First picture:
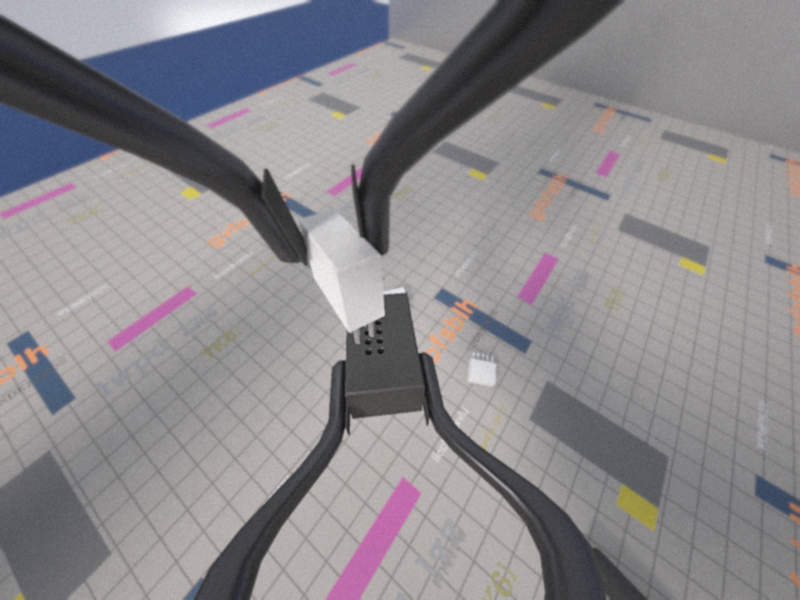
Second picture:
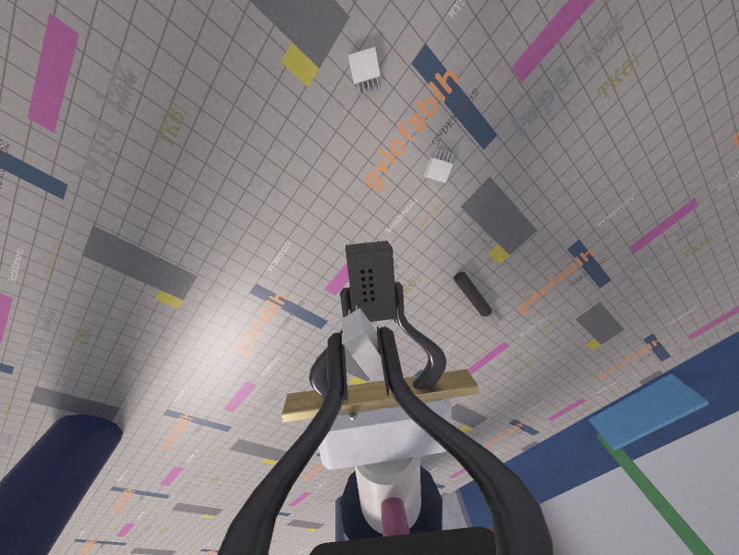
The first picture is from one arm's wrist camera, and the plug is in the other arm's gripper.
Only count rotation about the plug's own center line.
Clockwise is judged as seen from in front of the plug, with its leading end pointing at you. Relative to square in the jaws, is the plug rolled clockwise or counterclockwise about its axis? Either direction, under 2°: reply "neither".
Clockwise

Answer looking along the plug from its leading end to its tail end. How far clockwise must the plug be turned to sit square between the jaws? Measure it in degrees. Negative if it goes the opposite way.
-26.1

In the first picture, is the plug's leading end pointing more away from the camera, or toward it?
Away
